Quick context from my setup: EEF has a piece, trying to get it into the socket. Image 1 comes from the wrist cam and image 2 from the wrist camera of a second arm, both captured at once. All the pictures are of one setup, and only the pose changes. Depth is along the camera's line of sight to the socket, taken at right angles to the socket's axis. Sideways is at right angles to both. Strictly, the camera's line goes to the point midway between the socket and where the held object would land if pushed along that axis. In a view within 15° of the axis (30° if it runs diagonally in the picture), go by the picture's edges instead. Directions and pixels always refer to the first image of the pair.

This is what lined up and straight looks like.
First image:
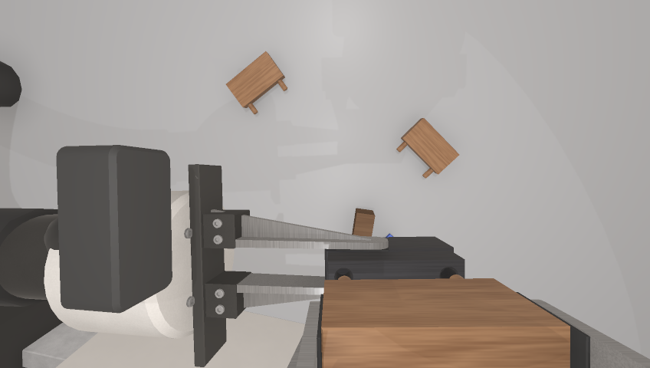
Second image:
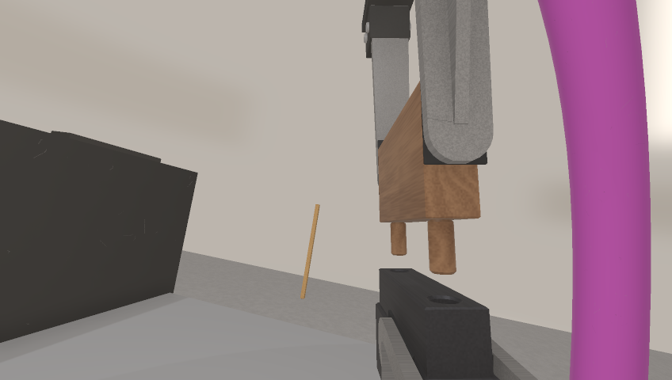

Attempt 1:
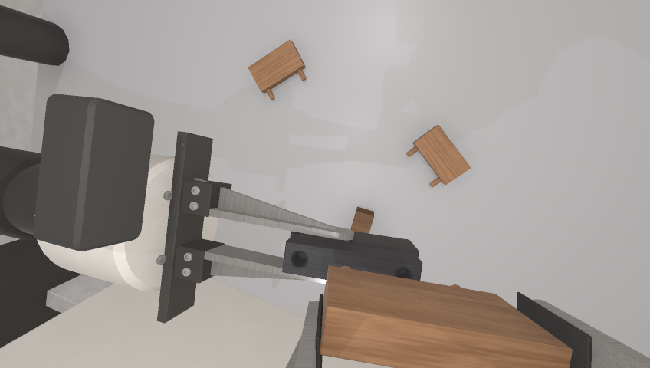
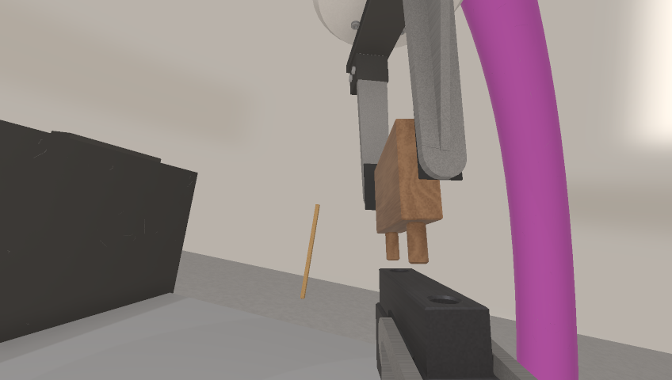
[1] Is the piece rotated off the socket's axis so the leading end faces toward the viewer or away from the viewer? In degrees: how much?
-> 1° toward
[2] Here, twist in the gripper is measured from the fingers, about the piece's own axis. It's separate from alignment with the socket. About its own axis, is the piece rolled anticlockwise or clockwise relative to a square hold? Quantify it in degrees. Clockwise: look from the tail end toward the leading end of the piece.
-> 10° clockwise

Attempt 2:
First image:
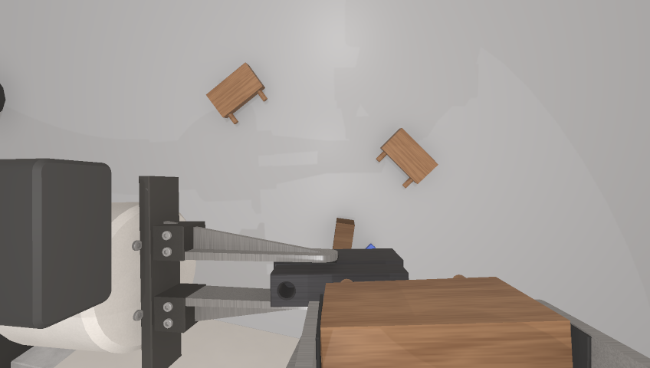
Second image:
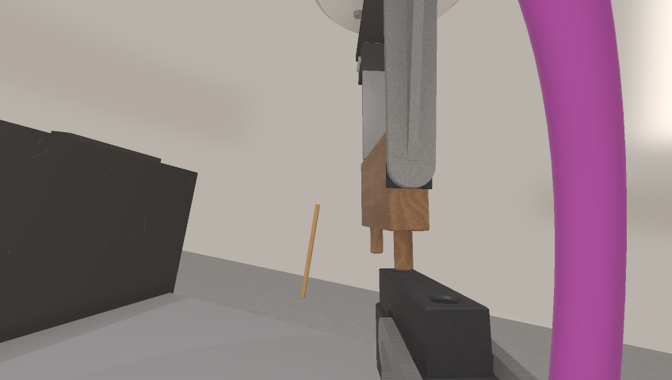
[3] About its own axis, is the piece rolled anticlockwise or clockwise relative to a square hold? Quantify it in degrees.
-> 2° anticlockwise
